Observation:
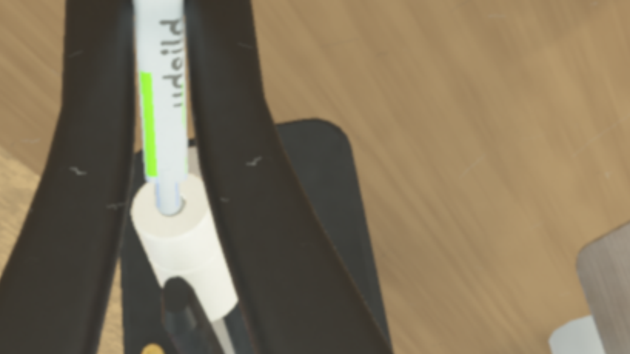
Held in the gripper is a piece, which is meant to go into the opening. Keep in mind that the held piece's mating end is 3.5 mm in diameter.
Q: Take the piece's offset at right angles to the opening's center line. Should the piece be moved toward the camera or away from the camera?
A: away from the camera
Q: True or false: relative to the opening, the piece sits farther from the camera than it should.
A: False
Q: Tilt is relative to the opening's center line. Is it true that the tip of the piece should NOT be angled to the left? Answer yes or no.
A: yes
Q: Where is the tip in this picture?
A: x=167, y=204
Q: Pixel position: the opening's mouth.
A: x=171, y=204
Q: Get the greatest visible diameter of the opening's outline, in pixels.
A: 28 px
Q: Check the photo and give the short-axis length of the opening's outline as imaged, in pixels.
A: 23 px
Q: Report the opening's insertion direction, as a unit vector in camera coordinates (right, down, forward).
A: [0.21, 0.71, 0.67]
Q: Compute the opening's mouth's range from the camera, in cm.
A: 15.4 cm
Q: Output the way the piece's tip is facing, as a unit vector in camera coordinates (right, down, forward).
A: [0.01, 0.72, 0.69]
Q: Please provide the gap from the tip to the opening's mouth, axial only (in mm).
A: 5.6 mm
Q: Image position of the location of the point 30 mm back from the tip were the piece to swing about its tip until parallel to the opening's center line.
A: x=111, y=57
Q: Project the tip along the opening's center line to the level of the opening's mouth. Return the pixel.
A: x=176, y=227
